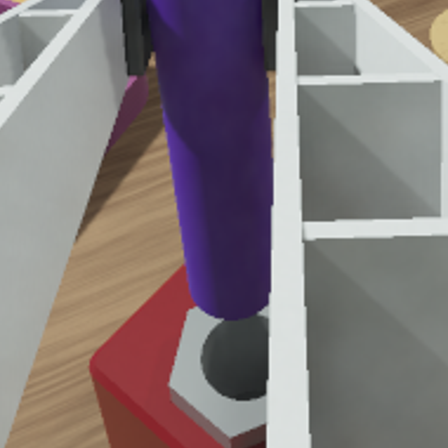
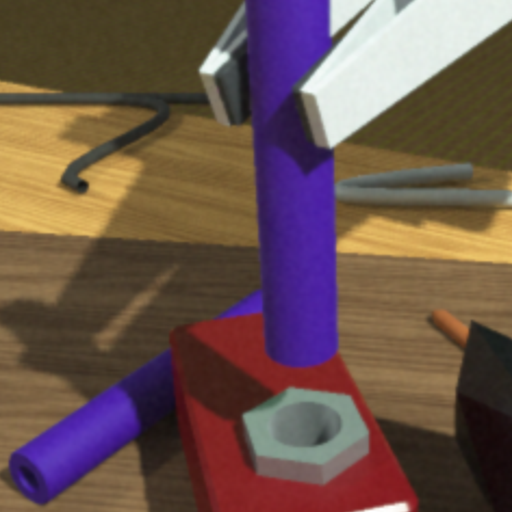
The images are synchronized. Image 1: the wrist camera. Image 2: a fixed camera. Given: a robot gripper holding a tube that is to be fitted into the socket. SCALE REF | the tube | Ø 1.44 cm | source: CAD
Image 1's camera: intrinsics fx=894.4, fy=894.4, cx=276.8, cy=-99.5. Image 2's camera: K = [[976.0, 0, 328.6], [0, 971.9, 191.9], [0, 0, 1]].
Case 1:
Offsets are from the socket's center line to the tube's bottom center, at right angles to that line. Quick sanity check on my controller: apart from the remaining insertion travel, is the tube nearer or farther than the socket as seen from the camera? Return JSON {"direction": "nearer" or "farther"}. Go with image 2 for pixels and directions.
{"direction": "nearer"}

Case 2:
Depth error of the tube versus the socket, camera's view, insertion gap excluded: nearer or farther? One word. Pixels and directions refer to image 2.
nearer

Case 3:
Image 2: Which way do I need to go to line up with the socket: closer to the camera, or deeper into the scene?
Deeper into the scene.
